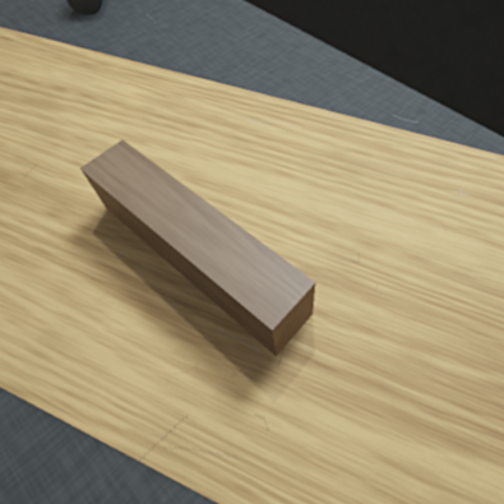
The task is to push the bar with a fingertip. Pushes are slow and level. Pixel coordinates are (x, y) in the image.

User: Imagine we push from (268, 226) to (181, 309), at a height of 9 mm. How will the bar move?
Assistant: It slides, and turns clockwise by about 40° (seen from above).
